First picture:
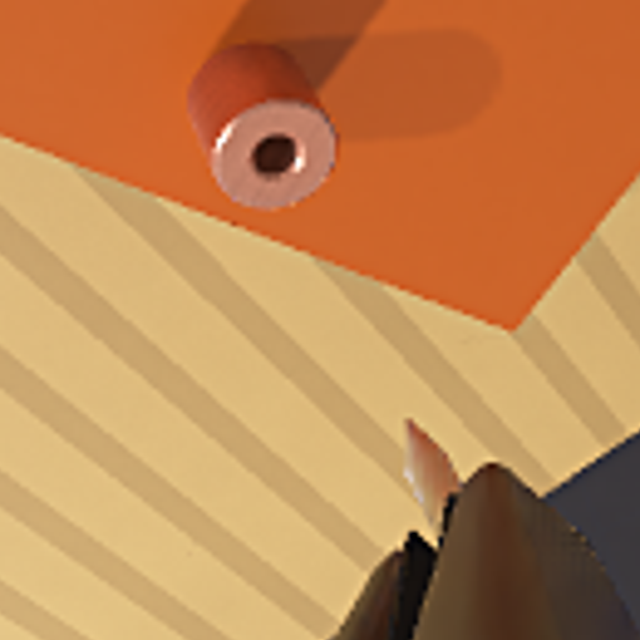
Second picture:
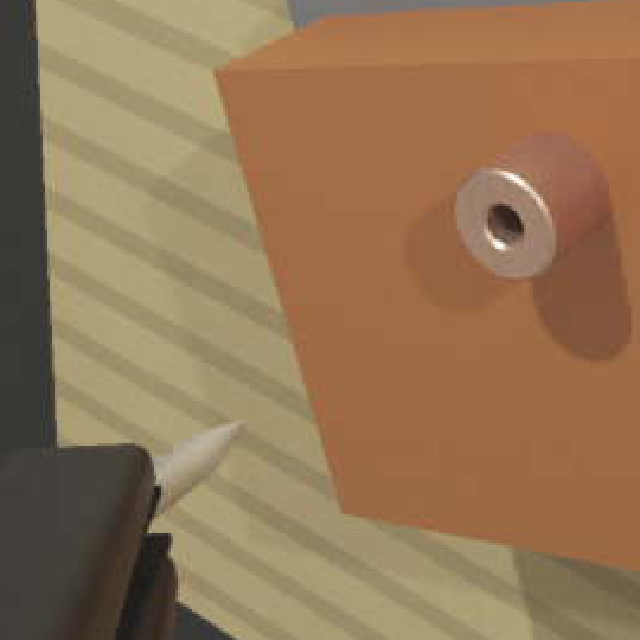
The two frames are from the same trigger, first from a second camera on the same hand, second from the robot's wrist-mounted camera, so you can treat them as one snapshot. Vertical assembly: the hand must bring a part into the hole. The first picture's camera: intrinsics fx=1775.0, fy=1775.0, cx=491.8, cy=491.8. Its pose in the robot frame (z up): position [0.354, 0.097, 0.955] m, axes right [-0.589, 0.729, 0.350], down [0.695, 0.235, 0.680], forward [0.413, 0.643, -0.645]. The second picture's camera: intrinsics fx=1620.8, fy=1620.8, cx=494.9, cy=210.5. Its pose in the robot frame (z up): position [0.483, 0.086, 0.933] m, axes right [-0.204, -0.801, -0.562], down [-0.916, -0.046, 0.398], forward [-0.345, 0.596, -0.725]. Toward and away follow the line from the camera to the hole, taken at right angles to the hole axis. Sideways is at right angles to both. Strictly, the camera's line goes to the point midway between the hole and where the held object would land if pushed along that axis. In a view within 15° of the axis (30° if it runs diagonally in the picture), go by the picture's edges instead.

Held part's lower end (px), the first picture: [408, 420]
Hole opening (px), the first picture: [277, 157]
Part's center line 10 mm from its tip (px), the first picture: [442, 496]
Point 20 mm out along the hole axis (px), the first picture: [333, 272]
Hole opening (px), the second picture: [502, 226]
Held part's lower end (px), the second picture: [243, 421]
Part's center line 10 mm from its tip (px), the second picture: [168, 479]
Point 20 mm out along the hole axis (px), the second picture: [391, 307]
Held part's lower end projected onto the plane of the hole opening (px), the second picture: [505, 230]
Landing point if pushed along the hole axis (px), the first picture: [277, 153]

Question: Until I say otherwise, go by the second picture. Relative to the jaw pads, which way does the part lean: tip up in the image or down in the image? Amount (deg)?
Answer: 0 deg

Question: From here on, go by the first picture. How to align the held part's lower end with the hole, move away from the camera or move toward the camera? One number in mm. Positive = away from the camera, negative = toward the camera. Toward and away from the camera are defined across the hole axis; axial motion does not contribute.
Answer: 0.5
